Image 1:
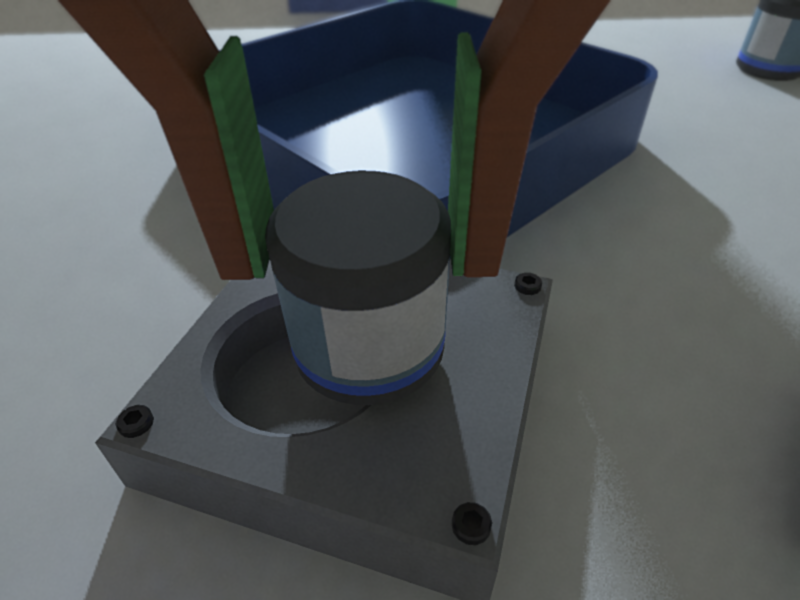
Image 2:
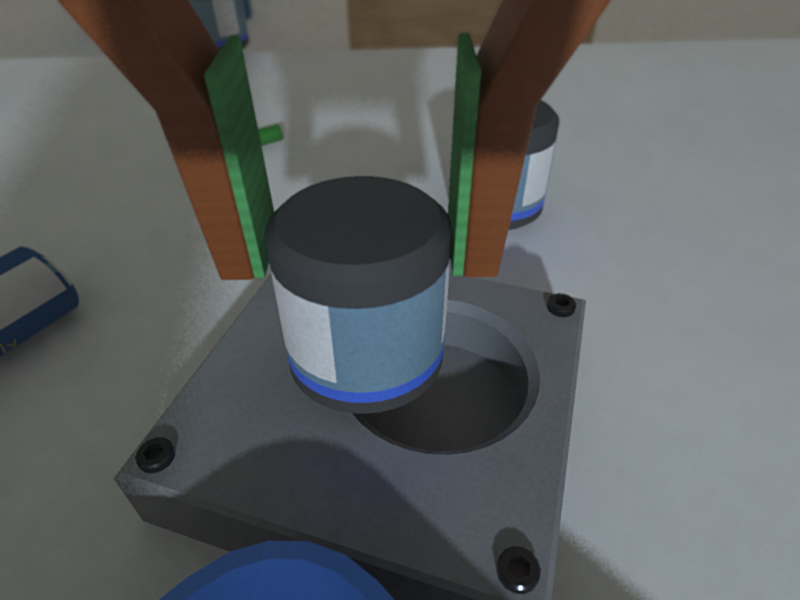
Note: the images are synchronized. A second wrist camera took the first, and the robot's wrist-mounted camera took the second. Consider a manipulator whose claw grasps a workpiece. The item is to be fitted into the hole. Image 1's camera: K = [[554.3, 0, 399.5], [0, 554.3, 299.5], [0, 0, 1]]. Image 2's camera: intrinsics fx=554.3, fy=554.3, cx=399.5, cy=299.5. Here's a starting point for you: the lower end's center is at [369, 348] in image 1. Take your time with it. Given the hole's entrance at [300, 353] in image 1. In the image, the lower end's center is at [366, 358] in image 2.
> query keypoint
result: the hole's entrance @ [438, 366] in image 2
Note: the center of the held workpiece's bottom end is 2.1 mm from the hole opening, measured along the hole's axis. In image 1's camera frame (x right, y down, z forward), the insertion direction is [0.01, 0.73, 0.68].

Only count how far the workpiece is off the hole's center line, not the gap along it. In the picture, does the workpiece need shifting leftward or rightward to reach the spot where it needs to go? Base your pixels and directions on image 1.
It needs shifting leftward.
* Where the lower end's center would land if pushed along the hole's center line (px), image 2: [367, 365]
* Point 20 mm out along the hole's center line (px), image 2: [442, 295]
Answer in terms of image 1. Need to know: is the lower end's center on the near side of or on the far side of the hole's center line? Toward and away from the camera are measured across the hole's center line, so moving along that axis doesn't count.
Near side
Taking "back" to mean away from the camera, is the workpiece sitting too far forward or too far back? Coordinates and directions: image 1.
too far forward
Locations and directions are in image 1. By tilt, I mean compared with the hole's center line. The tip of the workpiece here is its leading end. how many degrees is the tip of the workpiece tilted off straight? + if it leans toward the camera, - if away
-2°
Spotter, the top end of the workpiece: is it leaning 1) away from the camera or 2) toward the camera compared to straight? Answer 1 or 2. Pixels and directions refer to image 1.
2
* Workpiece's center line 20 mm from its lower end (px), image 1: [363, 278]
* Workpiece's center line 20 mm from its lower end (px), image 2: [362, 283]
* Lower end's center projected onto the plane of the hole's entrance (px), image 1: [370, 354]
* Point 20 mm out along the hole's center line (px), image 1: [286, 282]
